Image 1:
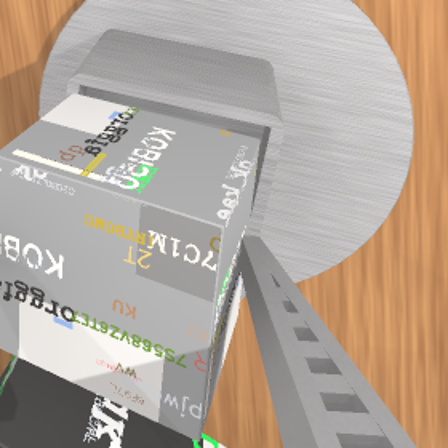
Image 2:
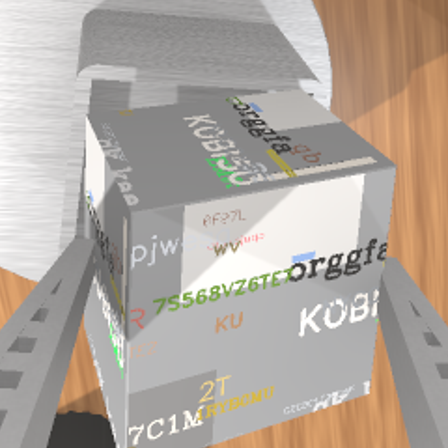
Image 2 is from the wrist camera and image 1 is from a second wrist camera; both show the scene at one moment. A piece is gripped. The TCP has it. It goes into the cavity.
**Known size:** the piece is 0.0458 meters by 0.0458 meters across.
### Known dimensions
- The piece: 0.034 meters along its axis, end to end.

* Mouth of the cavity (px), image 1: x=157, y=190
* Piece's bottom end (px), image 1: x=154, y=200
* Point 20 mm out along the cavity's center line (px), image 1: x=145, y=241
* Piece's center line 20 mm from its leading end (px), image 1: x=121, y=250
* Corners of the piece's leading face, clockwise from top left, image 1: x=74, y=92, x=260, y=138, x=238, y=314, x=67, y=251
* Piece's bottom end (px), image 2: x=195, y=203
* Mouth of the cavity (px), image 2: x=191, y=187
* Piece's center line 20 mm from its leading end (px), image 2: x=232, y=262
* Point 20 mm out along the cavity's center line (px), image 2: x=204, y=247
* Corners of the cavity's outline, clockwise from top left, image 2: x=91, y=78, x=313, y=93, x=279, y=283, x=70, y=282
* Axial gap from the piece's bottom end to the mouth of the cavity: 5 mm
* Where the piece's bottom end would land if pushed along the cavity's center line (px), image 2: x=192, y=189
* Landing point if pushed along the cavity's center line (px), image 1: x=156, y=188

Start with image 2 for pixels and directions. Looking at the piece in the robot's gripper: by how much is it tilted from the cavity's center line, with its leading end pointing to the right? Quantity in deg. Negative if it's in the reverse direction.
-12

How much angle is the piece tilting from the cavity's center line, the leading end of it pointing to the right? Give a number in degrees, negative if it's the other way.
-12

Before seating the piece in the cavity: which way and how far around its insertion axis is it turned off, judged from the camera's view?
counterclockwise 5°

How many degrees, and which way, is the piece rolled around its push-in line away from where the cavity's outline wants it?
5° counterclockwise.

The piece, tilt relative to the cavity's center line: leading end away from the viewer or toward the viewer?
Toward

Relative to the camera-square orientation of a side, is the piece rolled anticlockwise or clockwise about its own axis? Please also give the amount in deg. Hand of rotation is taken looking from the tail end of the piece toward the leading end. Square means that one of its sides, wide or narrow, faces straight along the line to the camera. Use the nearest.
30 degrees clockwise

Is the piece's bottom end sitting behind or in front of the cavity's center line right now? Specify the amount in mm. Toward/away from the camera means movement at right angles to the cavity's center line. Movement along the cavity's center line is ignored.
0 mm

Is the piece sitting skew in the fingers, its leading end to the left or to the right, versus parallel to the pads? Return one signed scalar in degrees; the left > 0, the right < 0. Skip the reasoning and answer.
23

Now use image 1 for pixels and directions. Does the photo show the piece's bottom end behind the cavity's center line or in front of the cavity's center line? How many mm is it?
0 mm
